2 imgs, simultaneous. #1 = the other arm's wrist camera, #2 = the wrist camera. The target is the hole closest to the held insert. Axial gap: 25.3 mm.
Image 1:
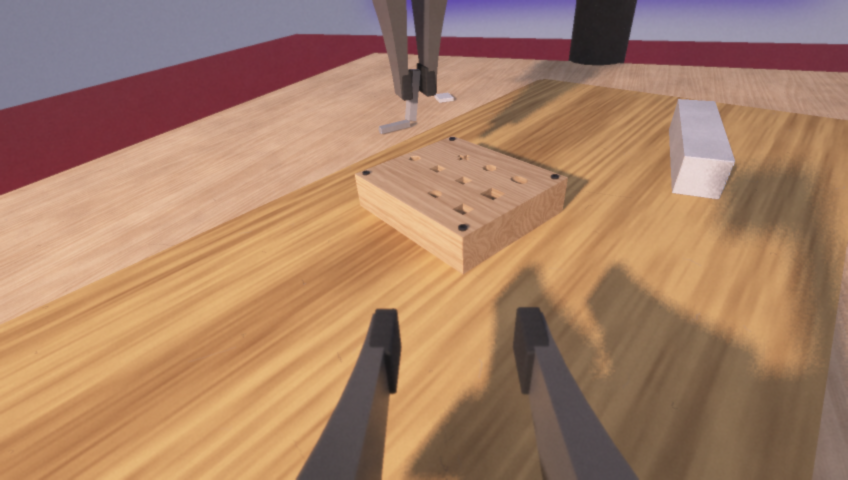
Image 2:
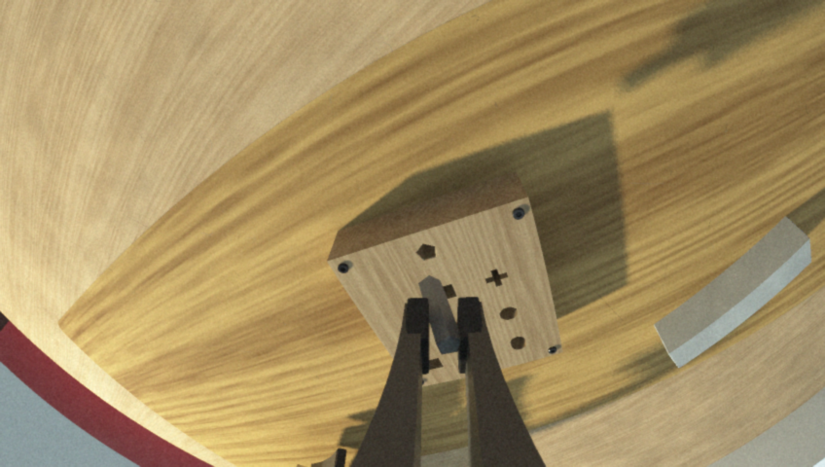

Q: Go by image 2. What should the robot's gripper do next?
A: Swing the held insert's rear end 11° left and 5° away from the camera, pivoting on its tip. Turn it 19° counterclockwise, as seen from its rear end. Shift the held insert 1.0 mm left and 4.6 mm away from the camera. Then push it straight in.
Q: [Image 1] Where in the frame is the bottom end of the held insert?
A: (411, 120)
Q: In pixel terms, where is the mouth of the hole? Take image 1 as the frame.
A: (414, 158)
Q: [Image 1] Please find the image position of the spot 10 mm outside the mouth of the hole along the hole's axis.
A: (413, 144)
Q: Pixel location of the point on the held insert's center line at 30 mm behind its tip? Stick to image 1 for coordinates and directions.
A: (414, 72)
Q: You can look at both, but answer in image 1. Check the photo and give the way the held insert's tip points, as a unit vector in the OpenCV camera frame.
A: [-0.10, 0.88, 0.46]
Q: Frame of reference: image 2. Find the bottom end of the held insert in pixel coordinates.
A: (429, 283)
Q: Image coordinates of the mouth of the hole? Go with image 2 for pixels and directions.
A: (426, 252)
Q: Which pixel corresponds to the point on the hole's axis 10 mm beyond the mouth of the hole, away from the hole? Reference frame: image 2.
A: (426, 267)
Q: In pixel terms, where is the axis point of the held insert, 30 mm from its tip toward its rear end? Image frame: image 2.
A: (448, 343)
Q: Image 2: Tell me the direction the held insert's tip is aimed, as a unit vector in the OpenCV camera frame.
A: [-0.15, -0.47, 0.87]
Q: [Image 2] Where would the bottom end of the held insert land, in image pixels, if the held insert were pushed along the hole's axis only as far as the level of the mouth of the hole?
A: (429, 243)
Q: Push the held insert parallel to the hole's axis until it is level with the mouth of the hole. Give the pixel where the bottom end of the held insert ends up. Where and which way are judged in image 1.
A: (414, 155)
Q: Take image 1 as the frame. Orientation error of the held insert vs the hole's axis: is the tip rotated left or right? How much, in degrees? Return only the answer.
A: Left, 10°
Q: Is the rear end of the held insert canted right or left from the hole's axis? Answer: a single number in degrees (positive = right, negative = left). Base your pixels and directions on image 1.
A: 10
